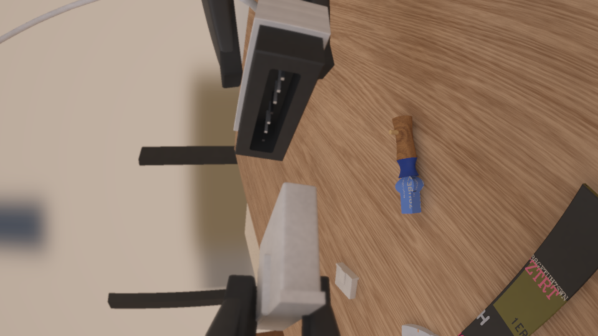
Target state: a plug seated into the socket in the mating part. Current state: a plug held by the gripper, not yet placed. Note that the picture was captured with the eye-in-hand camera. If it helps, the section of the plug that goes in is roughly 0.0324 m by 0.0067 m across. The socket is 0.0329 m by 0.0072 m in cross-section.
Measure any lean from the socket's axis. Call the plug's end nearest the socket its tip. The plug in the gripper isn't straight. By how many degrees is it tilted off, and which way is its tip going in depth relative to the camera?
6.4°, tip away from the camera

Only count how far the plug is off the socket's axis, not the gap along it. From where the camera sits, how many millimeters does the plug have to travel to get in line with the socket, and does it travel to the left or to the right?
4.2 mm, to the left

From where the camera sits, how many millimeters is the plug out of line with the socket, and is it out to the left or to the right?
4.2 mm, to the right

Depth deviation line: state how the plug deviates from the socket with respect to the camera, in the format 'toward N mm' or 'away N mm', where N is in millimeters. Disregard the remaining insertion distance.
away 6.5 mm

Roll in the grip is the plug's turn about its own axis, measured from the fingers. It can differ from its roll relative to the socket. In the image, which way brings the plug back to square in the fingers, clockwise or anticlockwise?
anticlockwise
